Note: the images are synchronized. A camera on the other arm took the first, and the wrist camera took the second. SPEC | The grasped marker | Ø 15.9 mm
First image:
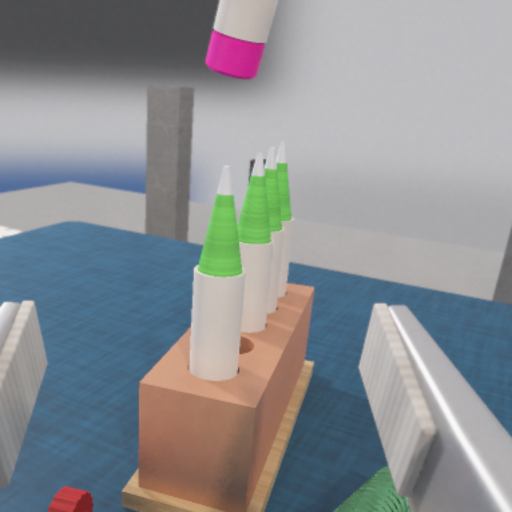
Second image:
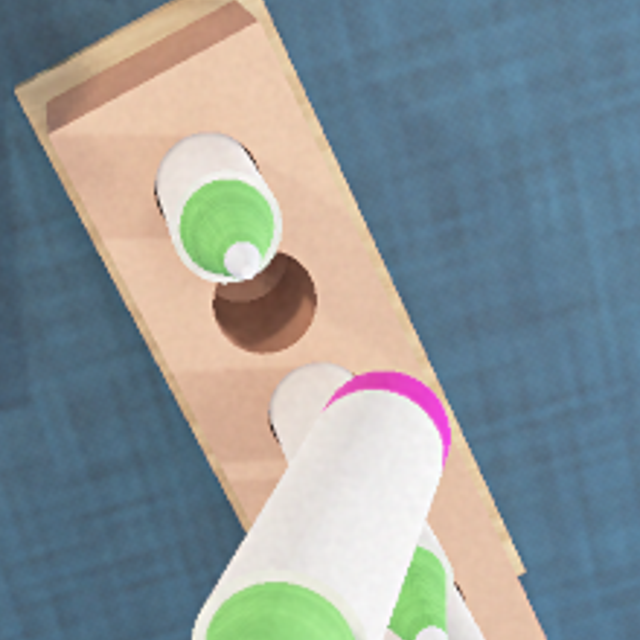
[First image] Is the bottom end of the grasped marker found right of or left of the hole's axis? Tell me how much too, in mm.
left, 6.5 mm
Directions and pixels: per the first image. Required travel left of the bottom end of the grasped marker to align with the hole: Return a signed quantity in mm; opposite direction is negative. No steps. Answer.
-6.5
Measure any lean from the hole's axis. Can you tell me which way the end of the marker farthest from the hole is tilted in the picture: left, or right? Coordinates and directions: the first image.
Right
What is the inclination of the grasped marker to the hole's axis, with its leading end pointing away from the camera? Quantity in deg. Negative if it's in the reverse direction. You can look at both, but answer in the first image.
12
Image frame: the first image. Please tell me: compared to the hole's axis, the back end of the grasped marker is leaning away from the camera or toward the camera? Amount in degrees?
toward, 12°
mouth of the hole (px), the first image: [230, 344]
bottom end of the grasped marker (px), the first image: [230, 72]
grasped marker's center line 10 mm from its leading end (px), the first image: [239, 36]
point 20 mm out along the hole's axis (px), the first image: [234, 292]
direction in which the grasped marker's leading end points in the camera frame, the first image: [-0.21, 0.79, 0.57]
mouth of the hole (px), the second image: [264, 302]
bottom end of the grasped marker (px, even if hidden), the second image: [385, 433]
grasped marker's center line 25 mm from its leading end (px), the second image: [356, 494]
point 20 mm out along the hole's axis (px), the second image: [278, 331]
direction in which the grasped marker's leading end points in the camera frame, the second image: [0.21, -0.40, 0.89]
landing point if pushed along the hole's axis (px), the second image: [295, 276]
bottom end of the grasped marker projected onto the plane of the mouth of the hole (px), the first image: [212, 342]
